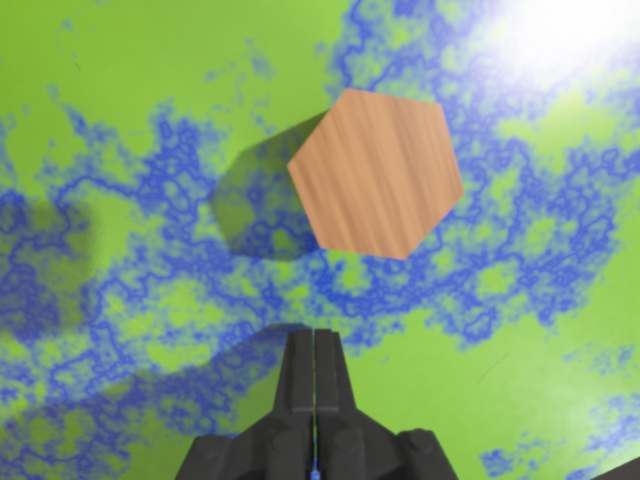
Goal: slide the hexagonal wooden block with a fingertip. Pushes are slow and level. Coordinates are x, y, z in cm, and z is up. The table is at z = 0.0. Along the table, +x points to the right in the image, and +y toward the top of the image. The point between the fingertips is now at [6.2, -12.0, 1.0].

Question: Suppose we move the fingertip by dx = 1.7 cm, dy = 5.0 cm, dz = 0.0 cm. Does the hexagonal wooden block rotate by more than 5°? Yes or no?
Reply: Yes
